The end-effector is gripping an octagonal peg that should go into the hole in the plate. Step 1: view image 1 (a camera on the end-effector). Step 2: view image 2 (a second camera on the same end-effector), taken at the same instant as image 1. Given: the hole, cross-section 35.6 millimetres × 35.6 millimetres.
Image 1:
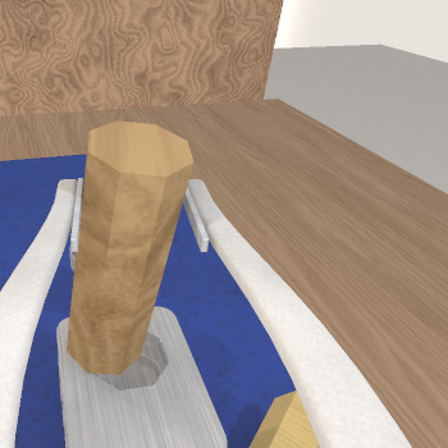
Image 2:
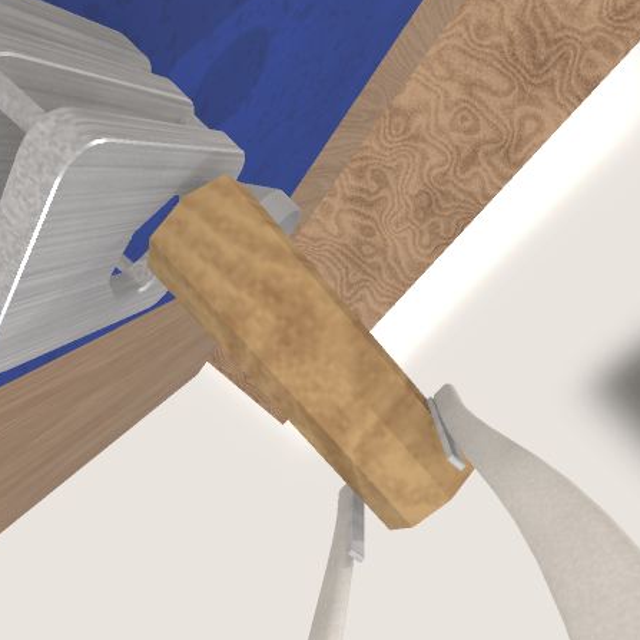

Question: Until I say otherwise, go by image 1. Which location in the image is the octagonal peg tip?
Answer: [103, 340]
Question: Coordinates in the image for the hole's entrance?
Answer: [127, 353]
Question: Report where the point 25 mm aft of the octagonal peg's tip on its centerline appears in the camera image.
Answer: [109, 306]
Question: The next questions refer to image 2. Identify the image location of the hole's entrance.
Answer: [158, 247]
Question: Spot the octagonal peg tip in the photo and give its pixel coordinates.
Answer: [196, 225]
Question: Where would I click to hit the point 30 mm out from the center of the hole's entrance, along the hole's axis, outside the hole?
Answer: [240, 319]
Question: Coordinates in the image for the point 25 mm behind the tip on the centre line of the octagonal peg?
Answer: [255, 292]
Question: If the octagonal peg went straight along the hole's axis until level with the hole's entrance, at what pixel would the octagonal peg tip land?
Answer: [186, 216]
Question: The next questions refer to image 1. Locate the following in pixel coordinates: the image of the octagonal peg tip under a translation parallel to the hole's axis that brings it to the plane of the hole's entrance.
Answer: [103, 345]
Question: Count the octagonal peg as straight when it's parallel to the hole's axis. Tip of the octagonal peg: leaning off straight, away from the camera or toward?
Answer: Away
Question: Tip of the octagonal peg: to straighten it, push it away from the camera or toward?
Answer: Toward
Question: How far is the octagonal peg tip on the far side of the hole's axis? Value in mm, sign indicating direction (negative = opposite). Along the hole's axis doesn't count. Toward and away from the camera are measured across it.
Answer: 4
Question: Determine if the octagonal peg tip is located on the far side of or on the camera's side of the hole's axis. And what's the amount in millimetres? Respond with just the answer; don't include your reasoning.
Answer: 4 mm to the far side
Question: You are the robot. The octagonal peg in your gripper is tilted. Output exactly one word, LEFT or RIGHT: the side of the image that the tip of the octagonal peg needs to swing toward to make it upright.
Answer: RIGHT
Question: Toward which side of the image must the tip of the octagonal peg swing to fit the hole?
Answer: Right
